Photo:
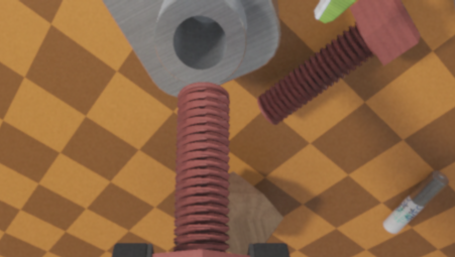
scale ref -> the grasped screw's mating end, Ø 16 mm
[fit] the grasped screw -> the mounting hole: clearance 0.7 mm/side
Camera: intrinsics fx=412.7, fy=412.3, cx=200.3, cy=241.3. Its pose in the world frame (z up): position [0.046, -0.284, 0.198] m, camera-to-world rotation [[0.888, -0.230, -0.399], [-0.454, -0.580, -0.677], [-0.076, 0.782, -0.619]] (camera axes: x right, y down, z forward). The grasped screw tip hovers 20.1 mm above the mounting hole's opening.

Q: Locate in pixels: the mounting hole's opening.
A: (199, 44)

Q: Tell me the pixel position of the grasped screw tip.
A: (203, 96)

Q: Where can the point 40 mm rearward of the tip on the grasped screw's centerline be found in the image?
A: (201, 225)

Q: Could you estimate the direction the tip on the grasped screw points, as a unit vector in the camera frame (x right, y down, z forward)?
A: [0.02, -0.98, 0.22]

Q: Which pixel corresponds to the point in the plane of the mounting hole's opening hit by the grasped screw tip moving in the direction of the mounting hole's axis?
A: (208, 61)

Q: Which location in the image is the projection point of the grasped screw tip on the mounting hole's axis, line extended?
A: (194, 77)

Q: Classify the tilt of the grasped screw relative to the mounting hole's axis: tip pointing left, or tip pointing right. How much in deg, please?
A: Left, 6 degrees

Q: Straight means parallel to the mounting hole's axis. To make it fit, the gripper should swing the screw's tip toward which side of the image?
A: Right

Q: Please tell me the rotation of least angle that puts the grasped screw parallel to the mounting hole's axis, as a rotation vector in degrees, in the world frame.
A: [-24, 9, 0]

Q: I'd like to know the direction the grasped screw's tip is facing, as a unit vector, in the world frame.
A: [0.15, 0.41, -0.90]

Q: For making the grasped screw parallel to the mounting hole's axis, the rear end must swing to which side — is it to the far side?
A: No

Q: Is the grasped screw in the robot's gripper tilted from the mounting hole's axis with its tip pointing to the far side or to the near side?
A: Near side

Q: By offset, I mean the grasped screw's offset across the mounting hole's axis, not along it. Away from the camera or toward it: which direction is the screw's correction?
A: Toward the camera.

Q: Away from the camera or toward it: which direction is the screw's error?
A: Away from the camera.

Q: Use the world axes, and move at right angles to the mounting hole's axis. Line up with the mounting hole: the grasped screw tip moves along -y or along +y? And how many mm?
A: +y, 6.4 mm

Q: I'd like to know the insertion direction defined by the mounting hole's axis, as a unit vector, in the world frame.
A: [0.00, 0.00, -1.00]

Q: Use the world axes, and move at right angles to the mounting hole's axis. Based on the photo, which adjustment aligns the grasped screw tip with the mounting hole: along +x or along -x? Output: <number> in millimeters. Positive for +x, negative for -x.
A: 0.2

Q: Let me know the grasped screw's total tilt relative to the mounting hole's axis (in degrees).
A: 26 degrees
